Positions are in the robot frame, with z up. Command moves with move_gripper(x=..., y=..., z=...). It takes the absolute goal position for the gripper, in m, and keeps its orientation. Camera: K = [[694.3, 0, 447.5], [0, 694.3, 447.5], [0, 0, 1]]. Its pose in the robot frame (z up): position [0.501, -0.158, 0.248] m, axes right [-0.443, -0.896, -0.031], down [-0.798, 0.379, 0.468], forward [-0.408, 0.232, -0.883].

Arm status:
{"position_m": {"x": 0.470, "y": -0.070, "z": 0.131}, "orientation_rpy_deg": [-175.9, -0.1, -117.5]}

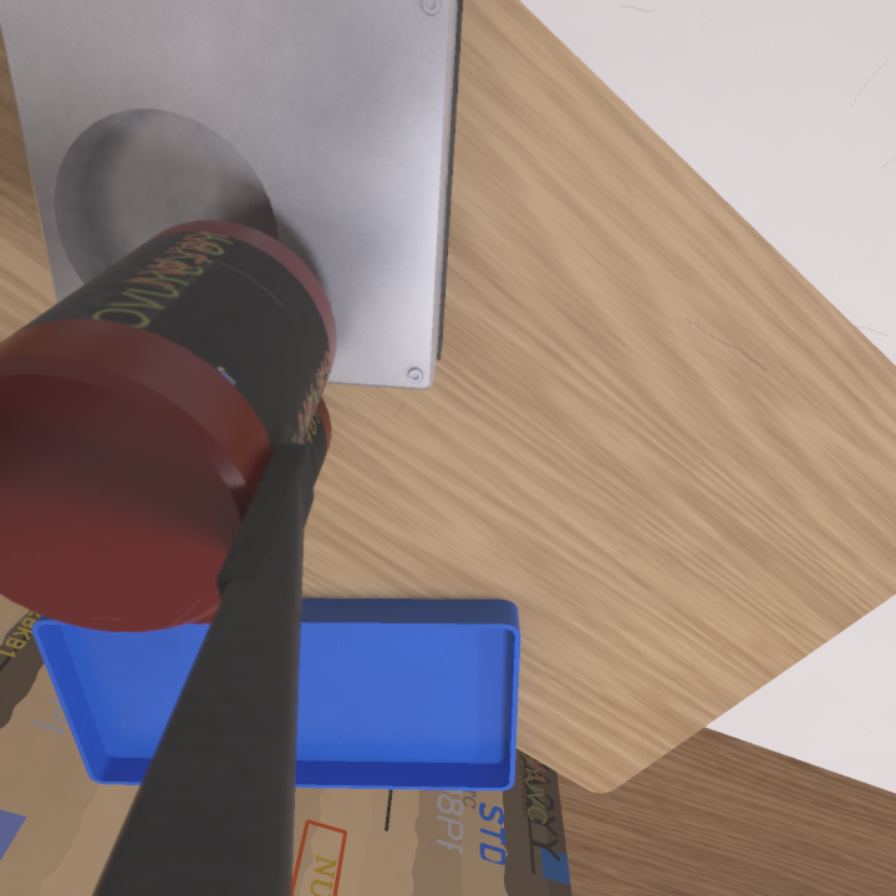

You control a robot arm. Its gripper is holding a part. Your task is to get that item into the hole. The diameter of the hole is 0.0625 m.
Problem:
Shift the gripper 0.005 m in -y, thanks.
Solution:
move_gripper(x=0.470, y=-0.075, z=0.131)
